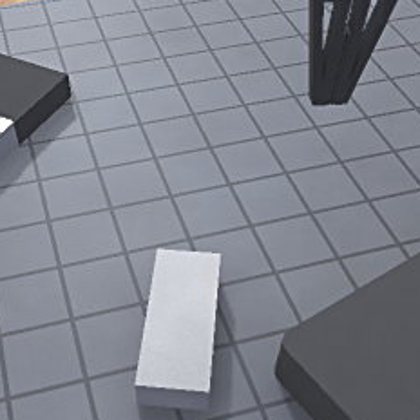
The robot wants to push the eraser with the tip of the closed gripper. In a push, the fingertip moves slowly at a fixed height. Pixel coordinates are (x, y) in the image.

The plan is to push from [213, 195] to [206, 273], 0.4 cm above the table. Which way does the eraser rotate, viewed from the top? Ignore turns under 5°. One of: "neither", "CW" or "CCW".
neither
